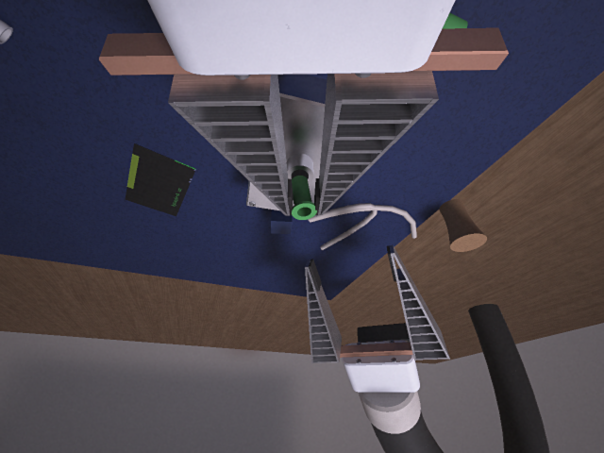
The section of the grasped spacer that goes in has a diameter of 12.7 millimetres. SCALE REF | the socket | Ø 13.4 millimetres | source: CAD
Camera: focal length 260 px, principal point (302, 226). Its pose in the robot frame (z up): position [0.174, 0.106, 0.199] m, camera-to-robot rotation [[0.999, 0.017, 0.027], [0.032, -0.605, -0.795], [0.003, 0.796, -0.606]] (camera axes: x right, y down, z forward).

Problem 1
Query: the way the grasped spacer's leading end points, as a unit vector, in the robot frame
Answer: [-0.12, -0.01, -0.99]

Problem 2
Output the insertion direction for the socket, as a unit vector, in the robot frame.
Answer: [0.00, 0.00, -1.00]

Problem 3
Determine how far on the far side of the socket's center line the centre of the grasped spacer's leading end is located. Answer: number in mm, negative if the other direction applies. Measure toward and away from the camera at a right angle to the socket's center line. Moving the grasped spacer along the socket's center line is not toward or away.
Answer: +1

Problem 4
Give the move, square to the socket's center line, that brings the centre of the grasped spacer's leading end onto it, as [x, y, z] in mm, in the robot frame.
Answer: [0.4, 0.7, 0.0]

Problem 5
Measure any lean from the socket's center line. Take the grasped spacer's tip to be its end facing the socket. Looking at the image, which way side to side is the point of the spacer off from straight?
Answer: Left

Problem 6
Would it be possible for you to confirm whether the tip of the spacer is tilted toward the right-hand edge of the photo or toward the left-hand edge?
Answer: It is tilted toward the left-hand edge.
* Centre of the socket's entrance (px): (299, 176)
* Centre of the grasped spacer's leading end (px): (299, 182)
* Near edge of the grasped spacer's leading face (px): (299, 175)
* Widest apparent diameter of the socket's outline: 18 px
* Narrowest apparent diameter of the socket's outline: 13 px
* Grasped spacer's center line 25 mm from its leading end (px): (303, 207)
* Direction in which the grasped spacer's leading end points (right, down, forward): [-0.12, -0.79, 0.60]
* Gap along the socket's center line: 5 mm
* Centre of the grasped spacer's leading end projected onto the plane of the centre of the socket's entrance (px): (299, 177)
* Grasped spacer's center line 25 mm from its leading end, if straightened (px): (299, 207)
